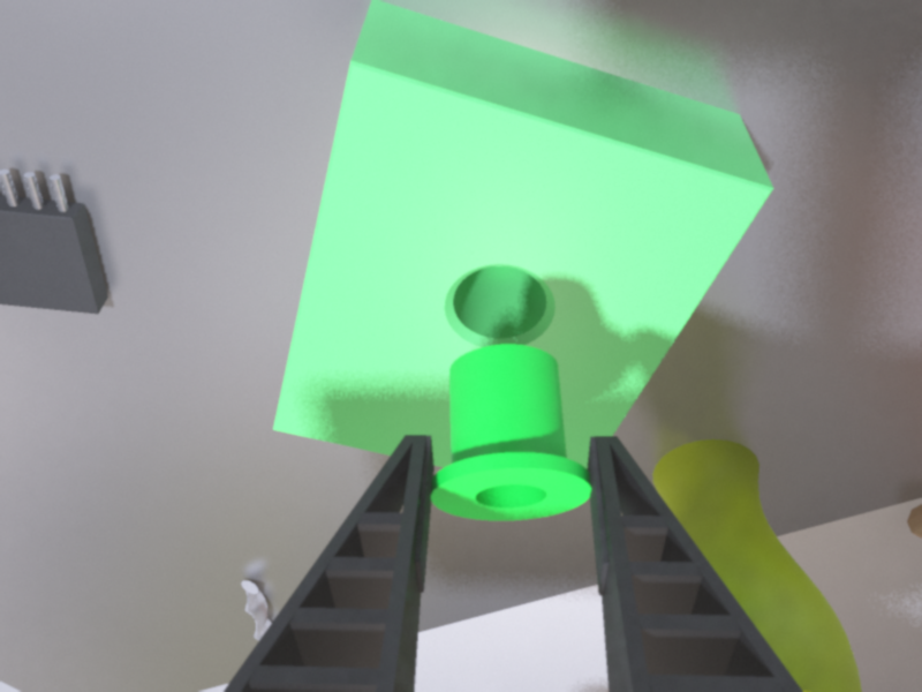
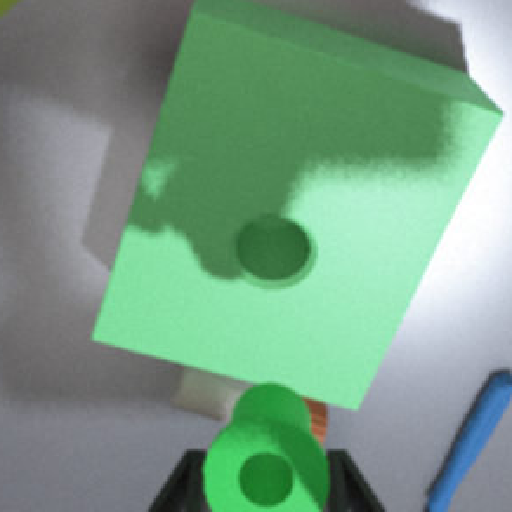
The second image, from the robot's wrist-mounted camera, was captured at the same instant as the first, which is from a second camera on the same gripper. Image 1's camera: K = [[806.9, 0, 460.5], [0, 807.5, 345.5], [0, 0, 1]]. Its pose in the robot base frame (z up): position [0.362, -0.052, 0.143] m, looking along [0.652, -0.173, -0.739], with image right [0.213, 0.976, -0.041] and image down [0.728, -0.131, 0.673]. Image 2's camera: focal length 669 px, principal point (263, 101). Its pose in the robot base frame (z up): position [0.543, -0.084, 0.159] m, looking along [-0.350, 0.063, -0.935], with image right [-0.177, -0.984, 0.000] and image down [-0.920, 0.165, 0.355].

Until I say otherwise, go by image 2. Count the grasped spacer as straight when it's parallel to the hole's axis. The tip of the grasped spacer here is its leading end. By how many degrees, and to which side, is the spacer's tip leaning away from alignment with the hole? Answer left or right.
3 degrees, right

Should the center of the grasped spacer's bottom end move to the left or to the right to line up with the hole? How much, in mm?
1.1 mm right

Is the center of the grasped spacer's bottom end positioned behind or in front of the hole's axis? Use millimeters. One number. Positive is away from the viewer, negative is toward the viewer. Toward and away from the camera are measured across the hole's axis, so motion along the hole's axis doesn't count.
16.1

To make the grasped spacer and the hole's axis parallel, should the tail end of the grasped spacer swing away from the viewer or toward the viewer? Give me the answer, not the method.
Away

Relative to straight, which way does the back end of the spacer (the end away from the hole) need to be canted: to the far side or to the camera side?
Far side
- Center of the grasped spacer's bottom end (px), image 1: (503, 371)
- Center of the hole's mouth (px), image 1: (499, 308)
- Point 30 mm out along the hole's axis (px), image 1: (498, 429)
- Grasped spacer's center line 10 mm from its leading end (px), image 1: (507, 436)
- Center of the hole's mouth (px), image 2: (273, 252)
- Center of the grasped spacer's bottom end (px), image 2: (270, 421)
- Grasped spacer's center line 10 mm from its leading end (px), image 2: (268, 450)
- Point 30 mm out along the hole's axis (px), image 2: (275, 342)
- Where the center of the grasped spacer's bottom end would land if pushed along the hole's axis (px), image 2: (269, 310)
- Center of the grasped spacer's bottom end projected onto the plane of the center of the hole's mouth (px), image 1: (504, 236)

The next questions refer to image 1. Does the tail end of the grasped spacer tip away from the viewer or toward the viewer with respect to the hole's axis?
Away

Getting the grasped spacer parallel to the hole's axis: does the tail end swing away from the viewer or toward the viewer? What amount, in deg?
18° toward

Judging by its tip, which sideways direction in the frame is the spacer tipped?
Left

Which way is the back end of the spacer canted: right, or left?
It's canted right.
